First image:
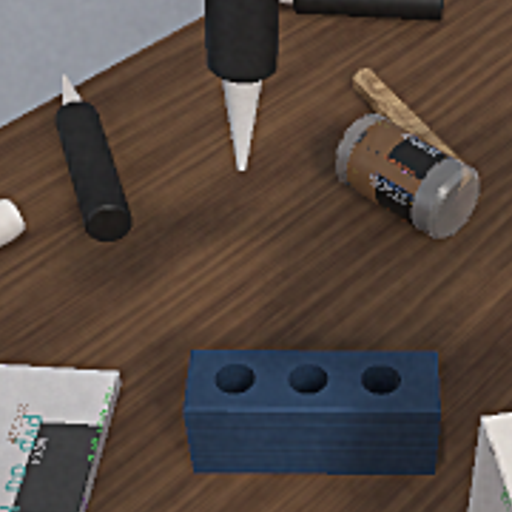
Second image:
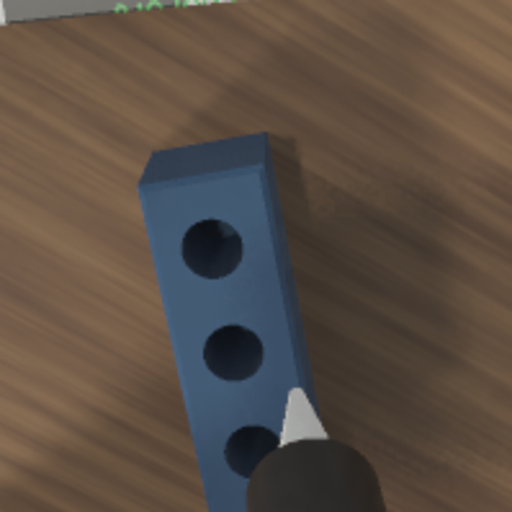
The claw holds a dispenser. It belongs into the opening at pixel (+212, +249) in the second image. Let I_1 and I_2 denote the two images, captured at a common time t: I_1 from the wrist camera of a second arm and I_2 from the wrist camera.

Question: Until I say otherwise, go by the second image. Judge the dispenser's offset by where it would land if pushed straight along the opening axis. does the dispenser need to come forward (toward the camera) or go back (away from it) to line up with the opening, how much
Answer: forward, 1.2 mm
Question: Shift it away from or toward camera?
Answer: Toward
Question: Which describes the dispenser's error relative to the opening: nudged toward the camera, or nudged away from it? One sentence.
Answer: It's nudged away from the camera.
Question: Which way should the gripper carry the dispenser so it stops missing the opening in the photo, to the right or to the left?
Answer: It should carry it to the left.
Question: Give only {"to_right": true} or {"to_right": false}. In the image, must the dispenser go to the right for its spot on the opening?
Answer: {"to_right": false}
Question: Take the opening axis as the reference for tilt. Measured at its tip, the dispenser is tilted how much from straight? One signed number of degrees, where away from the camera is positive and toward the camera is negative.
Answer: -3°
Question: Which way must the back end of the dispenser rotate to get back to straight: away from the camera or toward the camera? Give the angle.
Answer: Toward the camera, 3°
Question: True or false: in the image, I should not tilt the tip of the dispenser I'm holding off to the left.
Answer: True
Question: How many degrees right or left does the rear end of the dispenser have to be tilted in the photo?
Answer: 4° left.
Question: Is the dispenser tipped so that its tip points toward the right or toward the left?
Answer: Its tip points toward the left.
